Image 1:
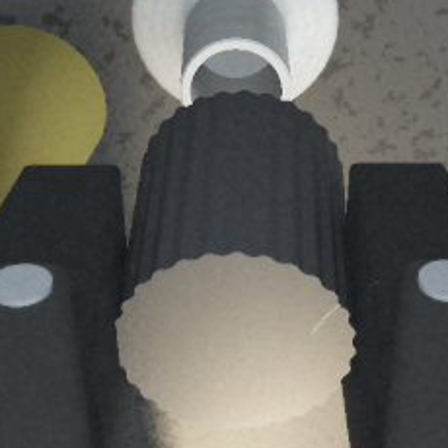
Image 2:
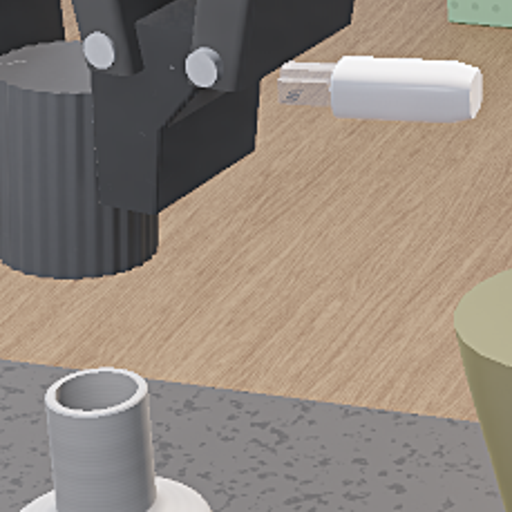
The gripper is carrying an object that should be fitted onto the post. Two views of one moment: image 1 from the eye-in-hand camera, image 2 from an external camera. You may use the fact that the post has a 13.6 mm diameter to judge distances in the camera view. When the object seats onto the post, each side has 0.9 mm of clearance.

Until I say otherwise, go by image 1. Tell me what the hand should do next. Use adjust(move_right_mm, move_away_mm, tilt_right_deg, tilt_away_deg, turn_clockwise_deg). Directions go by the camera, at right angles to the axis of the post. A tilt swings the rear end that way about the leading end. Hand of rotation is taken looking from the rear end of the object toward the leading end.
adjust(-0.5, 0.5, 2, -4, 0)

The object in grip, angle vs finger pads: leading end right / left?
Right
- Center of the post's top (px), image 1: (236, 92)
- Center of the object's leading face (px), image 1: (242, 180)
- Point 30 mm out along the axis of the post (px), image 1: (238, 228)
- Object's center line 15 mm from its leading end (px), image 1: (238, 270)
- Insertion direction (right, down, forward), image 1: [-0.03, -0.64, 0.77]
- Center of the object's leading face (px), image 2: (77, 248)
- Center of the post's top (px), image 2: (96, 390)
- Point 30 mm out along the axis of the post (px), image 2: (77, 188)
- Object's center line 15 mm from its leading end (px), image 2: (76, 142)
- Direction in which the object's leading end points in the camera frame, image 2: [-0.06, 0.96, 0.29]
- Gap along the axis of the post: 21.5 mm
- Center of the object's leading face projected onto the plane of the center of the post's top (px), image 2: (90, 391)
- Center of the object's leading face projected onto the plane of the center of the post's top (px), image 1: (240, 88)

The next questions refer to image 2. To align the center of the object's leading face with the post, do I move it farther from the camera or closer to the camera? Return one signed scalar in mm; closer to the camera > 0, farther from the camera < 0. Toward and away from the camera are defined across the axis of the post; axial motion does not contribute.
-0.1

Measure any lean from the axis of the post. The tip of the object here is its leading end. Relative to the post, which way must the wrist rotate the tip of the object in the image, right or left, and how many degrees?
Right, 4 degrees

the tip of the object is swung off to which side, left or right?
left

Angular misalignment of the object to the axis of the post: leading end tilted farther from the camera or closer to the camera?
Closer

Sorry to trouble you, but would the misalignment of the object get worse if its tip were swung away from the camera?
No
